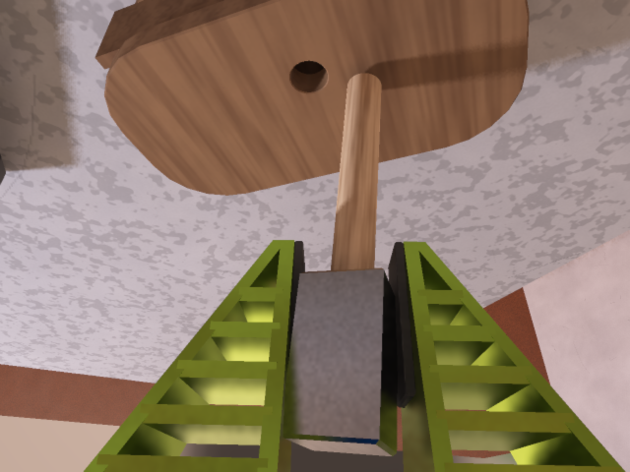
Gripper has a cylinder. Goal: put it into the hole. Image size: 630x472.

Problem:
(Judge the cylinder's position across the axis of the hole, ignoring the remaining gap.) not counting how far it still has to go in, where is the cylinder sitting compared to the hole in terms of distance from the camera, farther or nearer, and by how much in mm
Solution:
farther, 1.2 mm
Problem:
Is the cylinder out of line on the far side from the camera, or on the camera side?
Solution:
On the far side from the camera, 1.2 mm.
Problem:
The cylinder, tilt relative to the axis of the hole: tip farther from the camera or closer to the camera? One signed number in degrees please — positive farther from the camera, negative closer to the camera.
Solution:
-3.0
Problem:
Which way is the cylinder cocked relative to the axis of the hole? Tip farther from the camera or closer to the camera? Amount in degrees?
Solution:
3.0° closer
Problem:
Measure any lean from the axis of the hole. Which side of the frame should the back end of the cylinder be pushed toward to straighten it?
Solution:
Right
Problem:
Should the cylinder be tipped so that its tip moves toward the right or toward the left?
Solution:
Its tip should move toward the left.
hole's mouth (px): (309, 77)
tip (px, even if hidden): (364, 84)
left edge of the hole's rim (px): (290, 78)
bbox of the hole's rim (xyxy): [290, 61, 327, 92]
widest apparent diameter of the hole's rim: 38 px
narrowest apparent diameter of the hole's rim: 31 px
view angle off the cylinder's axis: 41.2°
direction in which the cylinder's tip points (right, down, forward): [0.10, -0.86, 0.50]
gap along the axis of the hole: 0.0017 m
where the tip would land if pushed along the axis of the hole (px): (364, 79)
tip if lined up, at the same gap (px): (309, 83)
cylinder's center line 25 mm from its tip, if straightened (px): (373, 180)
